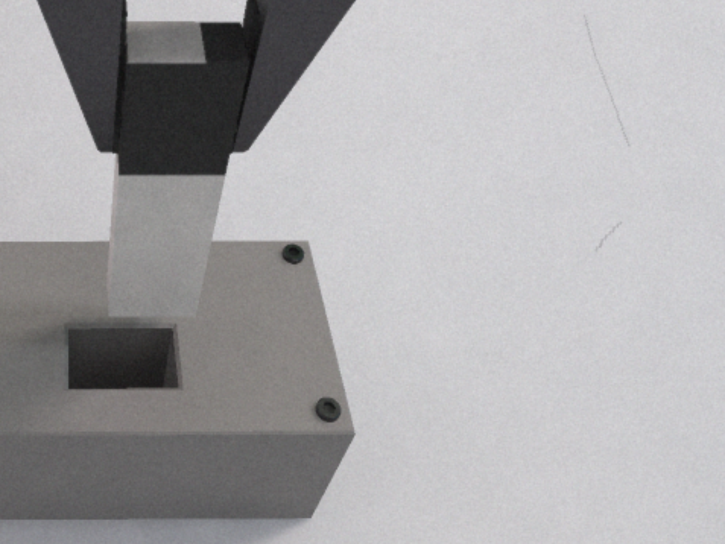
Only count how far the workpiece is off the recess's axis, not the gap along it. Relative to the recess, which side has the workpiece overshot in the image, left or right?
Right

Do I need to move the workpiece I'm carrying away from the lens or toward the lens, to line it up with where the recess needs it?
I need to move it toward the lens.
